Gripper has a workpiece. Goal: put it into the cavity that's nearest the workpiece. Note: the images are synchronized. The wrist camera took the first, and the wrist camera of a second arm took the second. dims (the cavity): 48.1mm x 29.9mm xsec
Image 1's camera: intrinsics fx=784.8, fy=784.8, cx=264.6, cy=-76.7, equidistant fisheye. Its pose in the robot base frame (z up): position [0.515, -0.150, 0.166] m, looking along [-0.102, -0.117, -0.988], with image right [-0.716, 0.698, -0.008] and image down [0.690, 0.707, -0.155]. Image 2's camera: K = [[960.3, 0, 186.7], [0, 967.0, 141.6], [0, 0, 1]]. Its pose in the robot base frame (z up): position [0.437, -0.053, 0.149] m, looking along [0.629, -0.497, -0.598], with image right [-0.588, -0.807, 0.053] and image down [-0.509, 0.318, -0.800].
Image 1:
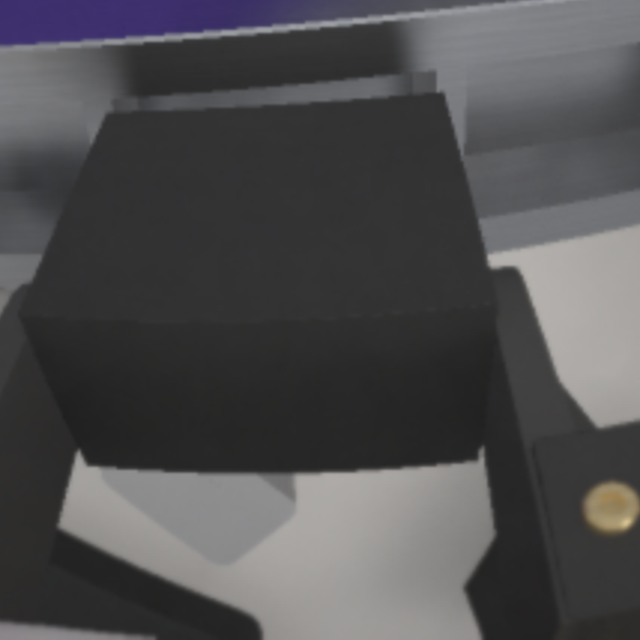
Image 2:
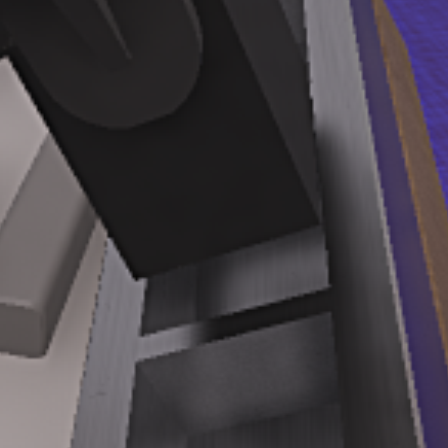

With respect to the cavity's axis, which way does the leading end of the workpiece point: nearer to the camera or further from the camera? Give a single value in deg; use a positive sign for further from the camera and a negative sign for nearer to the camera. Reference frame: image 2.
-5

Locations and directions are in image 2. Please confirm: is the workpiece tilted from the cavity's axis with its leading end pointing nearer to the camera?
yes

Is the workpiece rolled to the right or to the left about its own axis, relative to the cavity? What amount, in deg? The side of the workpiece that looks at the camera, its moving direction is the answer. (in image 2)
right, 1°

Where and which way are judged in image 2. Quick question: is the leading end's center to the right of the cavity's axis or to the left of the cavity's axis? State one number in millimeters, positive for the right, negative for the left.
2.6

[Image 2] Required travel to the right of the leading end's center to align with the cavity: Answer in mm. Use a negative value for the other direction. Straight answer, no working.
-2.6

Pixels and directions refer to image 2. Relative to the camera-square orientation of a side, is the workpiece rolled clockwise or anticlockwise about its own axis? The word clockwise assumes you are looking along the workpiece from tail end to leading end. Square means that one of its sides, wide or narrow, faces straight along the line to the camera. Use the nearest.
clockwise

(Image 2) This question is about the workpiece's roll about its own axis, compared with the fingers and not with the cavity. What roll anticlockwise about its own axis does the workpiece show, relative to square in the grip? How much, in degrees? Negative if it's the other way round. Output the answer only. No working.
0
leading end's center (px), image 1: (282, 187)
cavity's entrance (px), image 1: (281, 169)
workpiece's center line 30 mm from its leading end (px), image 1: (270, 342)
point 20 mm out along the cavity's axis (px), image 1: (289, 255)
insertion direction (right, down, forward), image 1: [-0.03, -0.30, 0.95]
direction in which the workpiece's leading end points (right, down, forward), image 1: [0.06, -0.32, 0.95]
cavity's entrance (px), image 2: (233, 205)
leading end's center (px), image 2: (230, 165)
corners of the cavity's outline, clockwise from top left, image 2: (162, 145), (312, 97), (329, 287), (138, 337)
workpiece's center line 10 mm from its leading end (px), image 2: (206, 114)
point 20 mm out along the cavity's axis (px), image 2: (186, 113)
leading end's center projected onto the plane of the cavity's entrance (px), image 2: (248, 200)
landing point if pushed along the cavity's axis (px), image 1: (279, 156)

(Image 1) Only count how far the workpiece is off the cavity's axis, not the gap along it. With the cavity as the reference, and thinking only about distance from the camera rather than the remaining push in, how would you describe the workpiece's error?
Closer to the camera than the target
